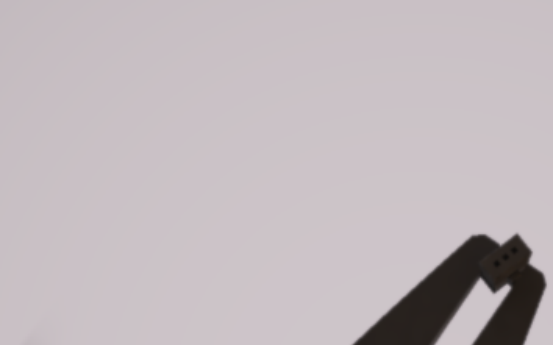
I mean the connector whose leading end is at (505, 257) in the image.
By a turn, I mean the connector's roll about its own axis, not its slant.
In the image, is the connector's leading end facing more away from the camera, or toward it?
Toward
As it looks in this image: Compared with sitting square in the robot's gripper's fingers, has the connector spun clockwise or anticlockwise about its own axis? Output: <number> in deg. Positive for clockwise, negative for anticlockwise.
+18
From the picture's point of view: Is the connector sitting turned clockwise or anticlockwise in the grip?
Clockwise
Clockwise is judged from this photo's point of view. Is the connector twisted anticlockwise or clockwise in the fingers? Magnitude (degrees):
18° clockwise
